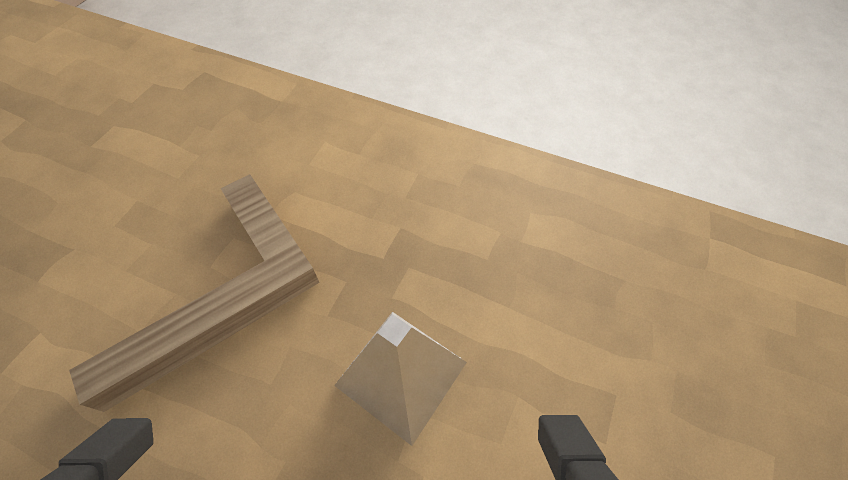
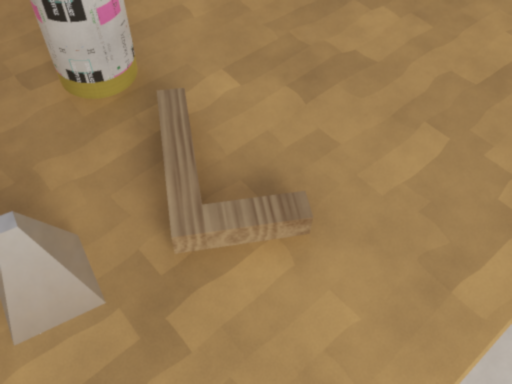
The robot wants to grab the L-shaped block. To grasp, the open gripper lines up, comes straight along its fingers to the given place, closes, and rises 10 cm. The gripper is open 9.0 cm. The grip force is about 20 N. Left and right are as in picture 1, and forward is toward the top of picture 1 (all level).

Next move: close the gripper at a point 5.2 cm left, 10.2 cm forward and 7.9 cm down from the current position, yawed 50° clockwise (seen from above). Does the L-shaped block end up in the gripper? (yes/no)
no
